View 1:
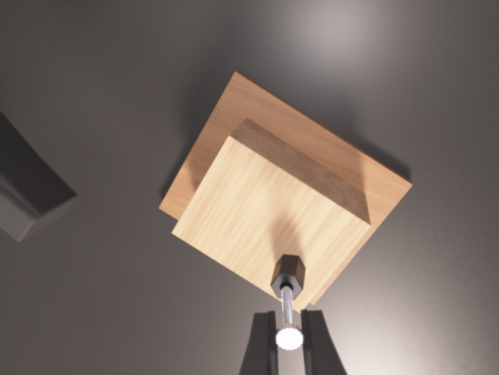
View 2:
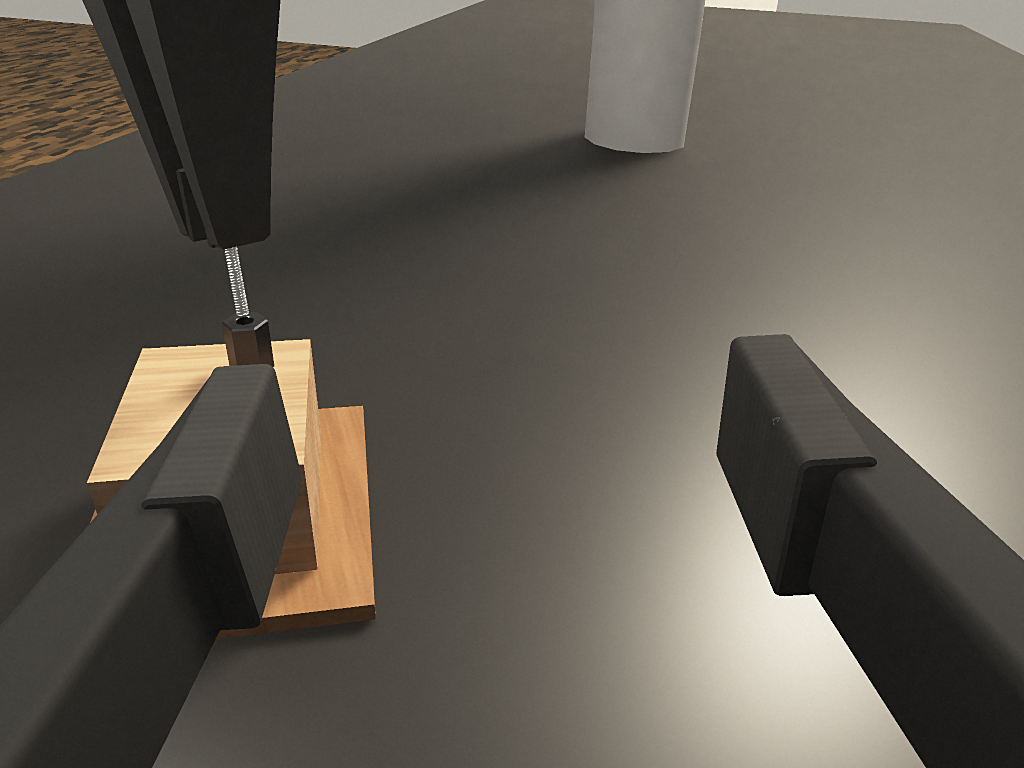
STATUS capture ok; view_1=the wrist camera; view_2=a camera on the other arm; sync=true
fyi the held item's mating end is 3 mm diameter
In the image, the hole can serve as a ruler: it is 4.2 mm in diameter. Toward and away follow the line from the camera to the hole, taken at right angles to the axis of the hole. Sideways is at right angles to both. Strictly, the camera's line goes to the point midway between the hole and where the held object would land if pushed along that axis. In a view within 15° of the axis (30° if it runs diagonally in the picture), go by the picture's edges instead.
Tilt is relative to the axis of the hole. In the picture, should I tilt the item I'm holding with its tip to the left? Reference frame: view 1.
No
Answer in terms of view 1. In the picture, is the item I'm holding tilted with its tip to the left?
Yes
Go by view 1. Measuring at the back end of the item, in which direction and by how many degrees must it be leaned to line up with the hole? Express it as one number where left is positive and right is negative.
+8°
